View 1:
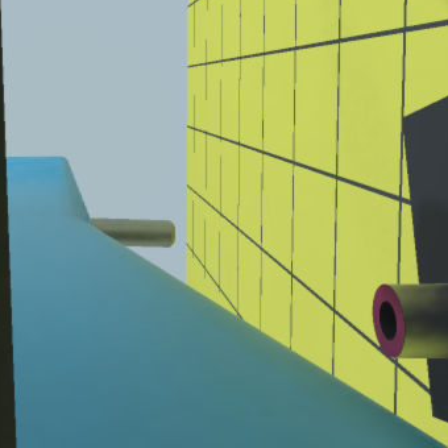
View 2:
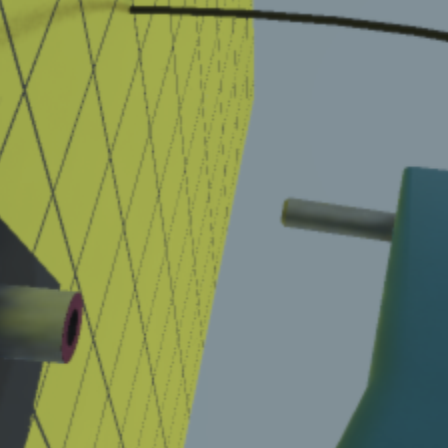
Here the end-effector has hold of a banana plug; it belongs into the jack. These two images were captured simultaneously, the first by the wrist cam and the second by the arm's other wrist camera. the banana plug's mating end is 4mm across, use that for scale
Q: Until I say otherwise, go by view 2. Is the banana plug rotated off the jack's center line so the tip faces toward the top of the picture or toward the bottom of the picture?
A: up
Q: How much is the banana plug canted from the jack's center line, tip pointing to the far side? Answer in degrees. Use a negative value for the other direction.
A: -1
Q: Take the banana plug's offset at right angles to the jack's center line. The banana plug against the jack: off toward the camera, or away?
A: away
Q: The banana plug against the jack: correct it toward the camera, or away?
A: toward the camera
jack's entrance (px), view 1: [388, 320]
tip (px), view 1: [173, 234]
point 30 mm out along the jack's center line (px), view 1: [129, 321]
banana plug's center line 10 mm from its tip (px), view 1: [106, 231]
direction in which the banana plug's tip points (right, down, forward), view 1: [1.00, 0.03, 0.01]
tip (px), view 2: [282, 211]
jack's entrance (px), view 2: [72, 327]
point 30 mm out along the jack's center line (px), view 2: [327, 352]
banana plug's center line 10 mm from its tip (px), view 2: [355, 222]
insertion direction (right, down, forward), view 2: [-0.99, -0.12, -0.10]
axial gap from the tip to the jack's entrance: 21.5 mm
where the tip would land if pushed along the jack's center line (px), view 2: [121, 193]
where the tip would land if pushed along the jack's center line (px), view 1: [319, 233]
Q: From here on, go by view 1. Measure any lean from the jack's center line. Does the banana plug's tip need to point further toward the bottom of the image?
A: No
